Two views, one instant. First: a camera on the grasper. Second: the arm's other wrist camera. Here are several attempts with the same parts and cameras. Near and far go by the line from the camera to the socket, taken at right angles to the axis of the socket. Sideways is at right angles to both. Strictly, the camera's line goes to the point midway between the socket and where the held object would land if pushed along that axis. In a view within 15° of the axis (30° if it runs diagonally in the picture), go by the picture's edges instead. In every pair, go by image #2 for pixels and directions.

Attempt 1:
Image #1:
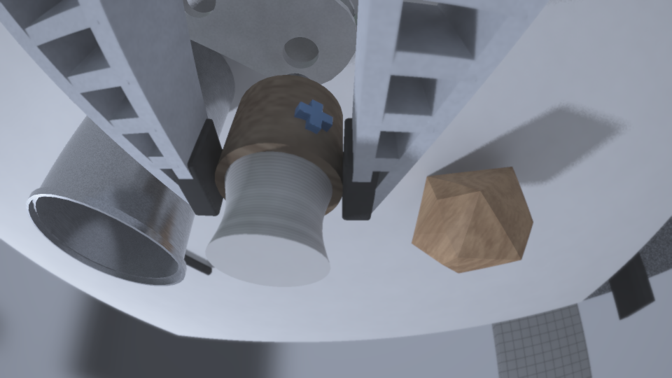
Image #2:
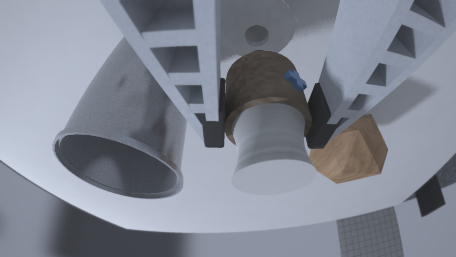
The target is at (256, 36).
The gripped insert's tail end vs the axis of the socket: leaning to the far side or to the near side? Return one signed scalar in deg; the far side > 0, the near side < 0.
0
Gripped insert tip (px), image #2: (258, 60)
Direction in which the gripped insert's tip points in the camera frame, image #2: [0.01, -0.80, 0.61]

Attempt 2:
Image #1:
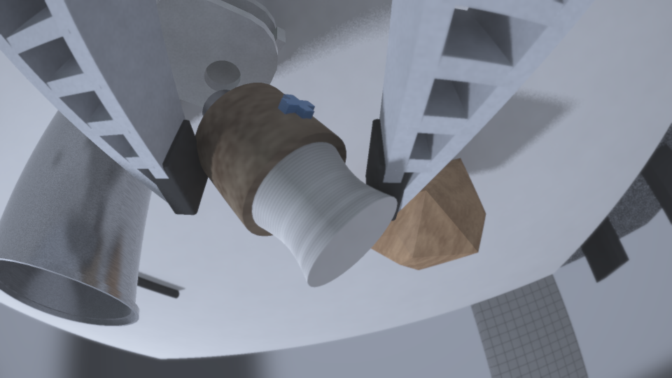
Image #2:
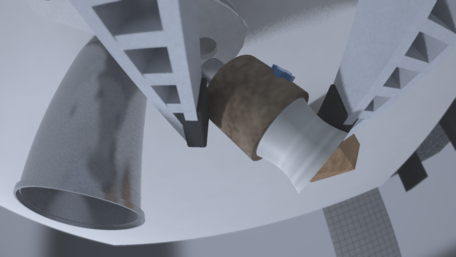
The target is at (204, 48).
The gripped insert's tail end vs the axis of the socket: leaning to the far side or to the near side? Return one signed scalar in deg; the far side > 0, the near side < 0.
+4
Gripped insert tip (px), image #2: (209, 70)
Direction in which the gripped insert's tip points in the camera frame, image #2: [-0.67, -0.62, 0.42]

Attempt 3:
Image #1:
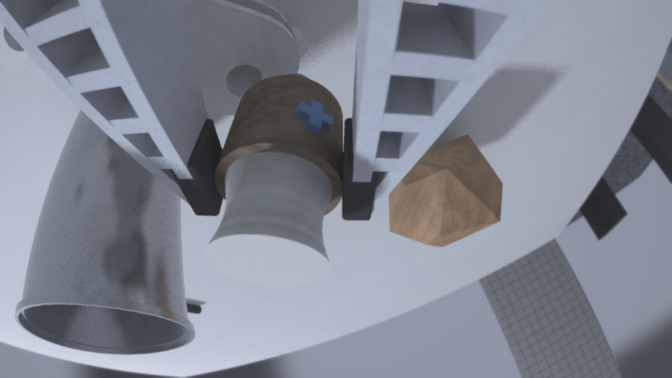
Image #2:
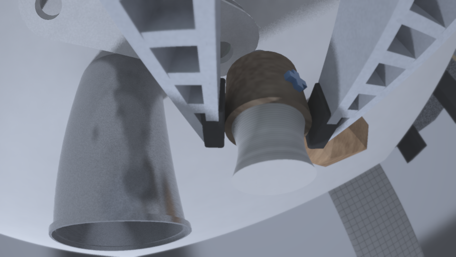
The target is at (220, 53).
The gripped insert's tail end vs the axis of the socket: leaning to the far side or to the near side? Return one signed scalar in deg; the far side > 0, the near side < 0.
-8
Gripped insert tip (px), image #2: (258, 60)
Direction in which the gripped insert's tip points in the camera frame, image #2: [0.01, -0.80, 0.61]
